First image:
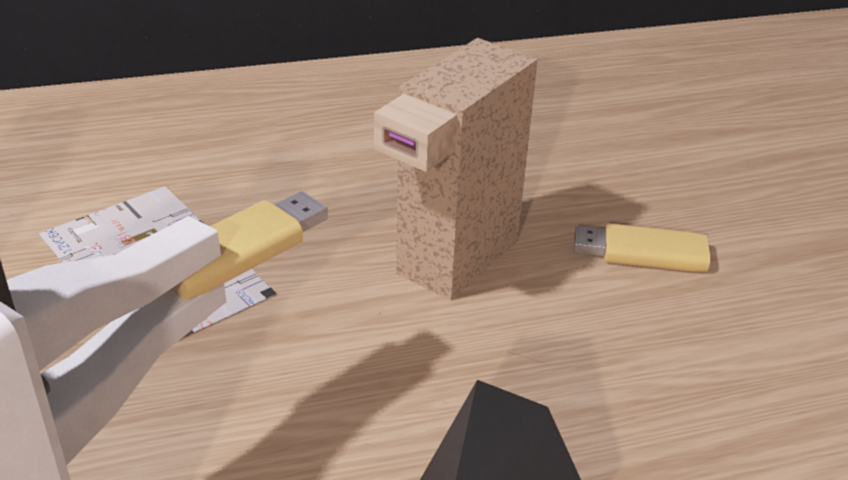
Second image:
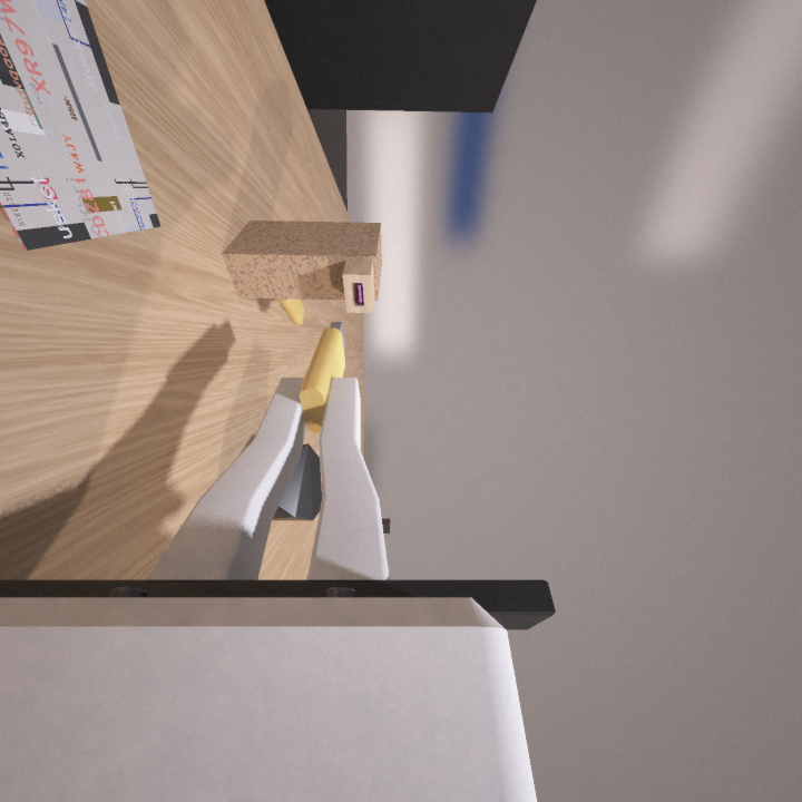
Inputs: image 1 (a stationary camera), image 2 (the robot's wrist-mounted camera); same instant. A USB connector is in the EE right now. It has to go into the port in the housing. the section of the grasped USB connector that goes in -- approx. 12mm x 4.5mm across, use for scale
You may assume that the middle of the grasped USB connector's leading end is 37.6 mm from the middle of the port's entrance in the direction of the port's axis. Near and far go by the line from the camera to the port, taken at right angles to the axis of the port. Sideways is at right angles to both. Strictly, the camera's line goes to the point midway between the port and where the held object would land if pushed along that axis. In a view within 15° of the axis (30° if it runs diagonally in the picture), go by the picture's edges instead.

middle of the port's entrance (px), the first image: (399, 142)
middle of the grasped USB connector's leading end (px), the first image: (315, 204)
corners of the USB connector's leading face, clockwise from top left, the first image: (302, 190), (328, 206), (328, 219), (302, 202)
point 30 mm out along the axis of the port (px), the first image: (338, 183)
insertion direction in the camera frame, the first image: [0.59, -0.48, 0.65]
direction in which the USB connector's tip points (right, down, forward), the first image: [0.71, -0.41, 0.58]
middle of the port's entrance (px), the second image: (358, 294)
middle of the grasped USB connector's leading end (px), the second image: (338, 334)
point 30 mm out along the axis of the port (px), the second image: (351, 329)
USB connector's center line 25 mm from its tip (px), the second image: (328, 366)
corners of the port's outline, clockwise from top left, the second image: (351, 282), (362, 283), (364, 305), (354, 305)
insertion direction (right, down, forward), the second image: [0.01, -0.74, 0.67]
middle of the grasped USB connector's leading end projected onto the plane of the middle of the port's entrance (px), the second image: (348, 289)
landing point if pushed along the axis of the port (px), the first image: (393, 151)
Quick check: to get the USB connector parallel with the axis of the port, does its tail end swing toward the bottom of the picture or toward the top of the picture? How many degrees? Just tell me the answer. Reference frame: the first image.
6 degrees down
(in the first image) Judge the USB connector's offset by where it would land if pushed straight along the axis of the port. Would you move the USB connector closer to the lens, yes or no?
Yes
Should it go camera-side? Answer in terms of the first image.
Yes.
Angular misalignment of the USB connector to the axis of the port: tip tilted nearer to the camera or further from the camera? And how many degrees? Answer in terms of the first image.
6 degrees nearer
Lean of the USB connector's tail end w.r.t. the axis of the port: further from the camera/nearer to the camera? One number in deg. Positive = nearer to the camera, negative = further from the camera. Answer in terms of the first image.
-6
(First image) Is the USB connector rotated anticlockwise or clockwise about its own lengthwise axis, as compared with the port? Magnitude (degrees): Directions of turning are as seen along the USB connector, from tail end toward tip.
1 degree anticlockwise
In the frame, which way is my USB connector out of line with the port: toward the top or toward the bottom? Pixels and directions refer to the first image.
bottom
